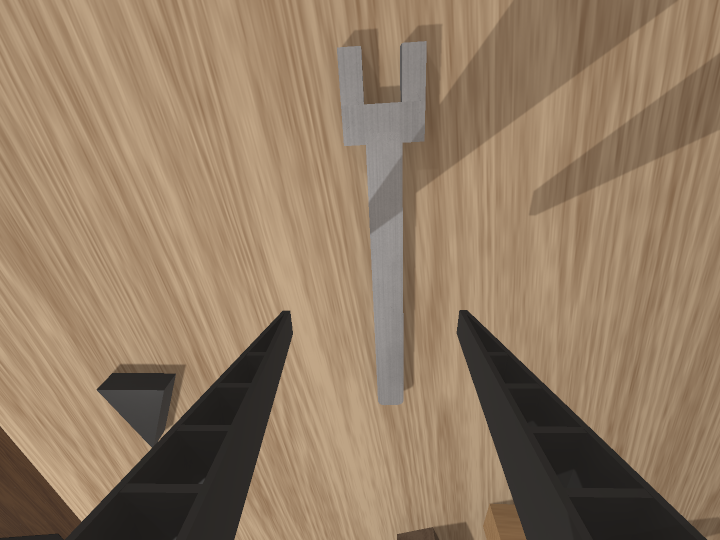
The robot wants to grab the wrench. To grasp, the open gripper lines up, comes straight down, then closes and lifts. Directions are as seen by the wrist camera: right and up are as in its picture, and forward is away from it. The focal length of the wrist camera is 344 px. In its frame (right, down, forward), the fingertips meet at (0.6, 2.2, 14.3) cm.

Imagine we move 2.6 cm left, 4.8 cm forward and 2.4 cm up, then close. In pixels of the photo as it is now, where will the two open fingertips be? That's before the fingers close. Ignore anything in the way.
(262, 266) and (386, 265)

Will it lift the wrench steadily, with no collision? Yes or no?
No

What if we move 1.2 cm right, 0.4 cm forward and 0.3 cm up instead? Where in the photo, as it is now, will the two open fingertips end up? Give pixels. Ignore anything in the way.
(322, 314) and (484, 314)

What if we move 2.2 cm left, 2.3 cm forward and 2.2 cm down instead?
(256, 360) and (398, 360)

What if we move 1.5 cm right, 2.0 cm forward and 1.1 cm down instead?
(331, 340) and (477, 339)

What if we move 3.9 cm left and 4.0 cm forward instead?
(234, 310) and (363, 310)
